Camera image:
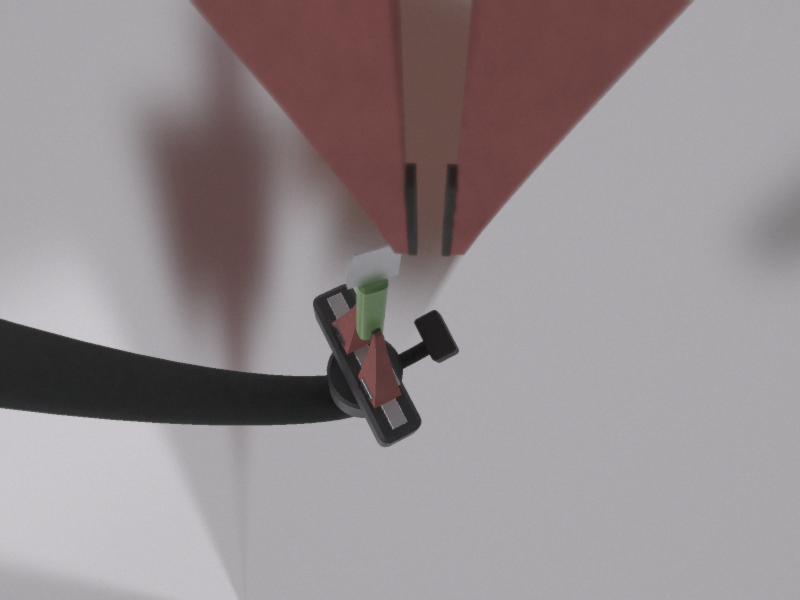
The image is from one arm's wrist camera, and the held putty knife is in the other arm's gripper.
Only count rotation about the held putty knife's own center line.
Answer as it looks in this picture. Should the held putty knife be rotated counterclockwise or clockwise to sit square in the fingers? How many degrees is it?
counterclockwise, 9°
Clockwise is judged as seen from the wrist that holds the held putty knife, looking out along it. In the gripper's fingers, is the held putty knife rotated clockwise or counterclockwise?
counterclockwise
